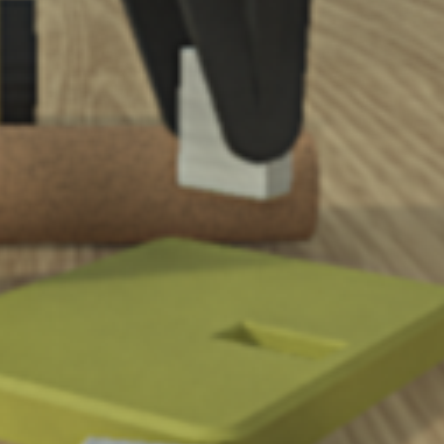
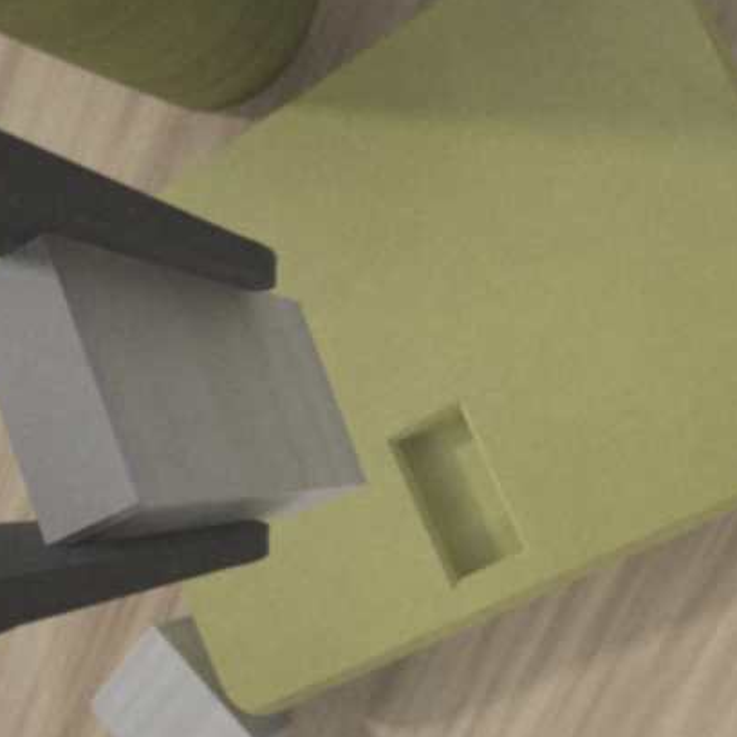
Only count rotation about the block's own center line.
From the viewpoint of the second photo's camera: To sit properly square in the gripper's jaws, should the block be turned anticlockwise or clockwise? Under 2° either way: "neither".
clockwise
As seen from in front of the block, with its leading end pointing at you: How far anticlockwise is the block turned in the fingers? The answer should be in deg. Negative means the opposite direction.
-25
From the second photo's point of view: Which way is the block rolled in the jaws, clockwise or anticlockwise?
anticlockwise
